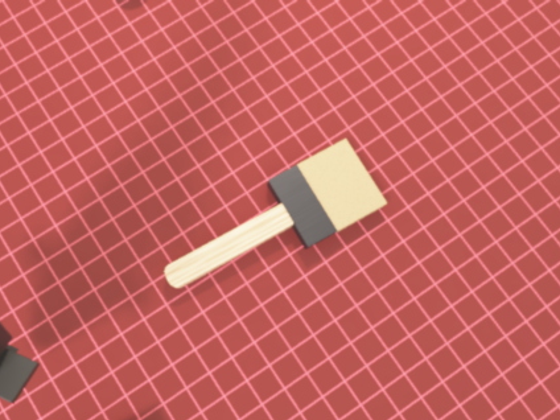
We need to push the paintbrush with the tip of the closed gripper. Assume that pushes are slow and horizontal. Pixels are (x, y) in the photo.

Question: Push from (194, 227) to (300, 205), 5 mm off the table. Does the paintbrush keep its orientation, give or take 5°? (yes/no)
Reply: yes
